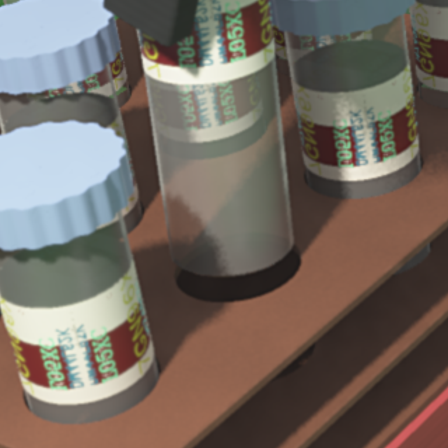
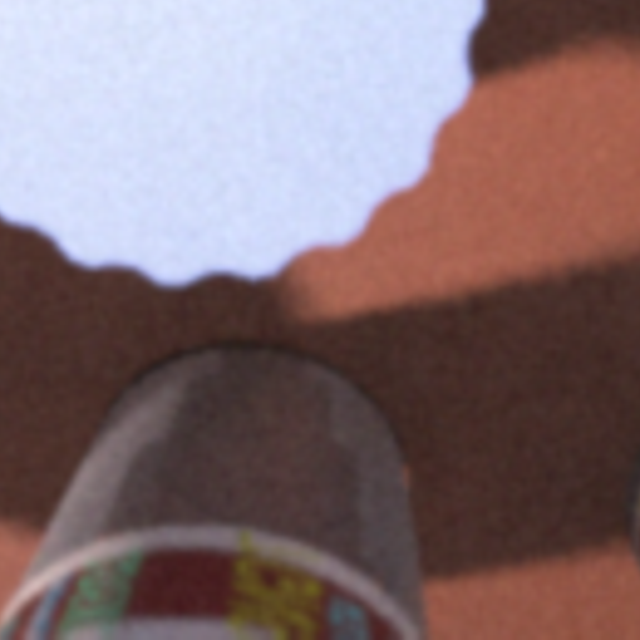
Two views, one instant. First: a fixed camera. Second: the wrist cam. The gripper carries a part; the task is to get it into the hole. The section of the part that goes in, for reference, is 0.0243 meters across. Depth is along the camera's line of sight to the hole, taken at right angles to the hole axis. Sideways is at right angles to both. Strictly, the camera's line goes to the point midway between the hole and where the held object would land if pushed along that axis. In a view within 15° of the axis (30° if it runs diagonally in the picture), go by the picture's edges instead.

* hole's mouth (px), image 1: [238, 266]
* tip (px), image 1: [232, 250]
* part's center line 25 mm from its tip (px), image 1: [218, 133]
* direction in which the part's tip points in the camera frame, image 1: [0.10, 0.86, 0.49]
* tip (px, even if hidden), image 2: [247, 485]
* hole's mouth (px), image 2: [247, 483]
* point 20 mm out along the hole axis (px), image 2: [208, 572]
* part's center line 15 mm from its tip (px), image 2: [236, 553]
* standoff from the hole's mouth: 3.4 mm
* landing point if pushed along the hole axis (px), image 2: [252, 472]
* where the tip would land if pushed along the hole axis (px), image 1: [234, 264]

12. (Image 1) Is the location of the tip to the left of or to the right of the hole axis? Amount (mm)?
0.5 mm left

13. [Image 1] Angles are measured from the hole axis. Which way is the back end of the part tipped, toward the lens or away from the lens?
Away from the lens

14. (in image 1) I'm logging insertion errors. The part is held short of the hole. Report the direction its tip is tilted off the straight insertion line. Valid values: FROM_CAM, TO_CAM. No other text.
TO_CAM

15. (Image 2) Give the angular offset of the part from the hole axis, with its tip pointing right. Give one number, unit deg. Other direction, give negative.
-4
